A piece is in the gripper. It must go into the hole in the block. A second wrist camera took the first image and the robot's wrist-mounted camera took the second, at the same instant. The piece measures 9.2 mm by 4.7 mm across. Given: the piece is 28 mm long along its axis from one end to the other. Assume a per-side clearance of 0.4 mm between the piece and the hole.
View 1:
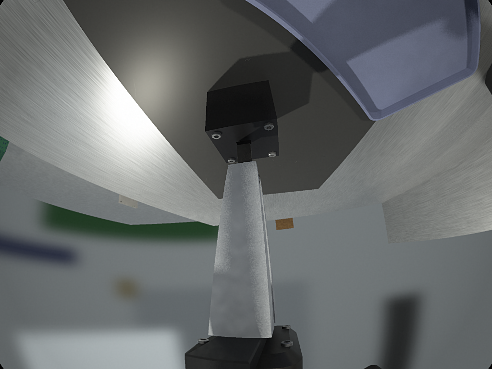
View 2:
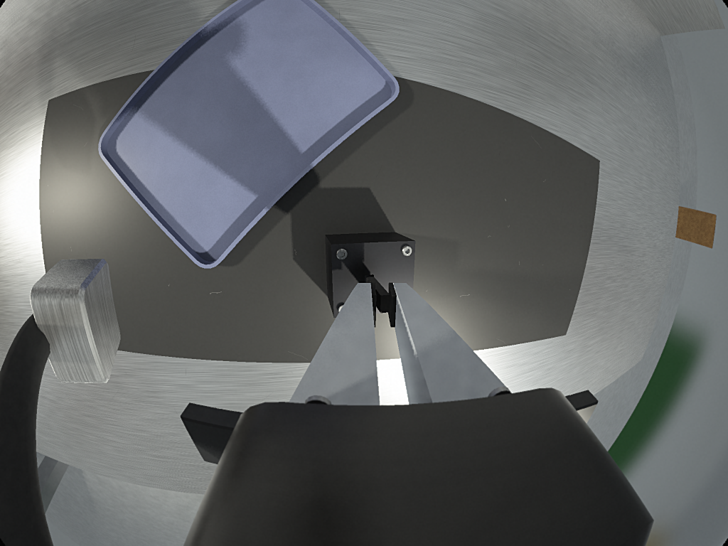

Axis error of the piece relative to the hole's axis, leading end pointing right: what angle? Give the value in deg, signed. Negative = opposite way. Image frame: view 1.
0
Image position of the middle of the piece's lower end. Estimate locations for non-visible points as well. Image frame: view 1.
[244, 145]
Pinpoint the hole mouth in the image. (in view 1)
[243, 142]
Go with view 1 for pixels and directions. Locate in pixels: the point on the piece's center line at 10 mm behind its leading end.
[245, 159]
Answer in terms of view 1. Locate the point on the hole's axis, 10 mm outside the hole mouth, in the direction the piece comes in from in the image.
[245, 155]
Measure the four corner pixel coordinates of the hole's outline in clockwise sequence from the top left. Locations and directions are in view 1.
[235, 141], [250, 139], [251, 143], [237, 145]
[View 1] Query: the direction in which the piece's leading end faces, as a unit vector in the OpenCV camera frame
[-0.07, -0.95, 0.31]
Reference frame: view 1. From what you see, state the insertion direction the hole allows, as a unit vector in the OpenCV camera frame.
[-0.08, -0.95, 0.32]
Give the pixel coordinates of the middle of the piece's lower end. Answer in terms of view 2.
[370, 284]
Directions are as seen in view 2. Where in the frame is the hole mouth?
[369, 283]
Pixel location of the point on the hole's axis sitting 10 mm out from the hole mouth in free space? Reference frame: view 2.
[373, 288]
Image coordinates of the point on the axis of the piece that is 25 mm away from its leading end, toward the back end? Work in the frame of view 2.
[383, 301]
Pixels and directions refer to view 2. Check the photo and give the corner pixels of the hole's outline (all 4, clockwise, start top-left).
[364, 275], [374, 274], [373, 290], [364, 291]
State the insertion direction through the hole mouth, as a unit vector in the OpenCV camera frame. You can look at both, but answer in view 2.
[-0.23, -0.28, 0.93]
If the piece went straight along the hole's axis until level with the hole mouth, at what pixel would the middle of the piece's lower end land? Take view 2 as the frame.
[368, 283]
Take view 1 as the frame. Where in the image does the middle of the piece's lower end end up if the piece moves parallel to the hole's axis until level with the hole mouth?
[243, 142]
